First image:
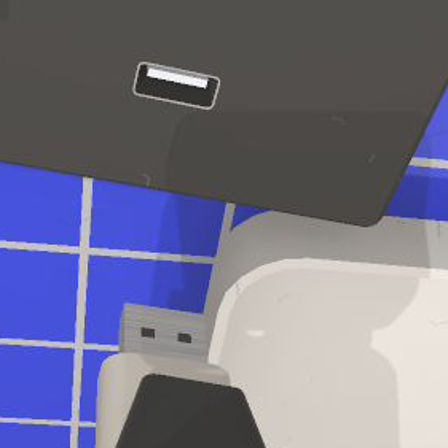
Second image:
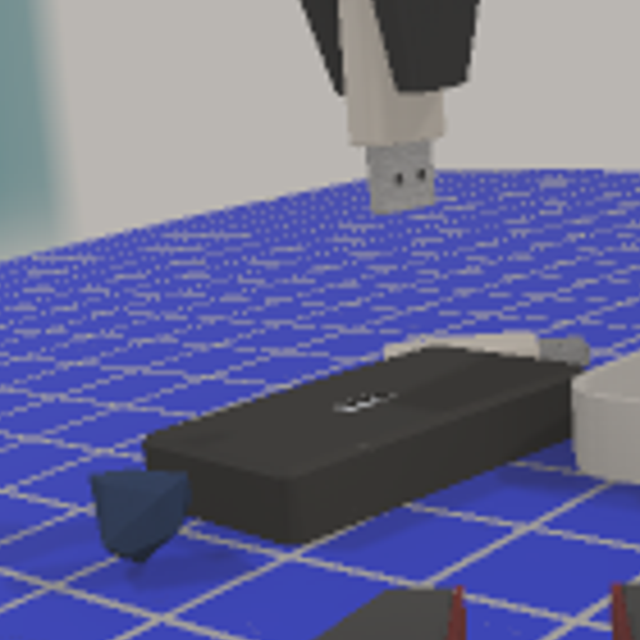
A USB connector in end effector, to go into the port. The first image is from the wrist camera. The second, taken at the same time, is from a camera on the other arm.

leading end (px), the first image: [162, 318]
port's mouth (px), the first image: [176, 86]
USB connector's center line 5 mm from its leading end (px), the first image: [162, 342]
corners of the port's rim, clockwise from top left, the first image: [140, 62], [219, 79], [210, 108], [134, 92]
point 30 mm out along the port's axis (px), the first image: [182, 202]
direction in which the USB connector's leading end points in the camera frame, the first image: [-0.04, -0.78, 0.63]
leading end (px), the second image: [403, 209]
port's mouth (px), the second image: [362, 402]
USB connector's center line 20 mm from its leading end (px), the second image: [395, 96]
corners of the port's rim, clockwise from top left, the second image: [328, 408], [377, 392], [396, 395], [346, 411]
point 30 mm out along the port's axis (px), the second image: [347, 246]
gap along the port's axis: 37.3 mm
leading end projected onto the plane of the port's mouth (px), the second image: [420, 411]
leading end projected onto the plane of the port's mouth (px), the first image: [157, 167]
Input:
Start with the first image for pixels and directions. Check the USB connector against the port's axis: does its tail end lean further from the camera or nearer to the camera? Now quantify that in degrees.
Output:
0°
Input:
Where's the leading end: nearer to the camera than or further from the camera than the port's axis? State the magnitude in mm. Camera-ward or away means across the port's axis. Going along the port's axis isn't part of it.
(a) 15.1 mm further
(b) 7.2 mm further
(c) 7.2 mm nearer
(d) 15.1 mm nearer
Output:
a
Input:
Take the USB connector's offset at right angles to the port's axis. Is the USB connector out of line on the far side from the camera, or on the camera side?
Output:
On the far side from the camera, 15.1 mm.
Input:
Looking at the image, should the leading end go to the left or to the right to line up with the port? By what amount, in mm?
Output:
right, 3.6 mm
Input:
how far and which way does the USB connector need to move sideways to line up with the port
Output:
3.6 mm right
